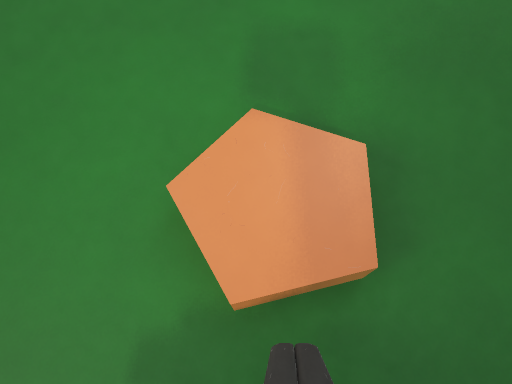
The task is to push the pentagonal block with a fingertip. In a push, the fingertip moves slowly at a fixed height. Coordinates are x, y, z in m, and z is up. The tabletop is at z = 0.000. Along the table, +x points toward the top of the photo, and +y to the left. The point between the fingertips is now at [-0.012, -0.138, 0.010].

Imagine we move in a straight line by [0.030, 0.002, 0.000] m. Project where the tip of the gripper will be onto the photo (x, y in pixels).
[282, 246]

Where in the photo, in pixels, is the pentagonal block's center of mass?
[276, 203]

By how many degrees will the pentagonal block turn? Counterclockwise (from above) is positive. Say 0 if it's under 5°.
0

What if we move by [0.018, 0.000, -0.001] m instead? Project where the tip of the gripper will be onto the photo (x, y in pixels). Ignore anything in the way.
[290, 285]
